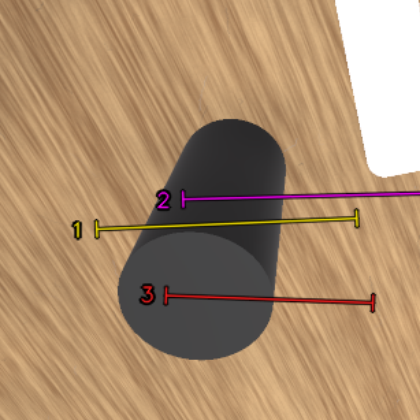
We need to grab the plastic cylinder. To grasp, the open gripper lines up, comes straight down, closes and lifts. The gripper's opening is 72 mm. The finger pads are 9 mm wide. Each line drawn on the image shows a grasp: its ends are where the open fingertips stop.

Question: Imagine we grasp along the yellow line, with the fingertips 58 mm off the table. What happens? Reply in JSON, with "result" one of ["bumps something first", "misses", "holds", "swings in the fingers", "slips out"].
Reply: {"result": "holds"}
